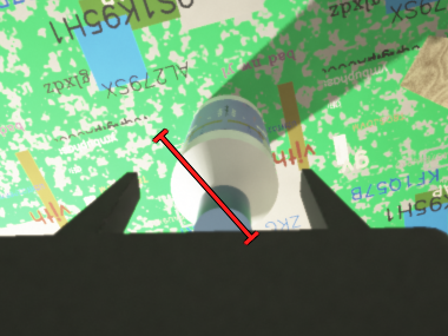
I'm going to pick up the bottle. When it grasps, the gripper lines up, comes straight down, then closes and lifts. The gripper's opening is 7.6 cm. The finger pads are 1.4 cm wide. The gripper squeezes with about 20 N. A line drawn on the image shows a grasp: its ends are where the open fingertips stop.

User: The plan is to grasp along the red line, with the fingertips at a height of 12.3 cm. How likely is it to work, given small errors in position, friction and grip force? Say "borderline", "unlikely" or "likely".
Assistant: likely
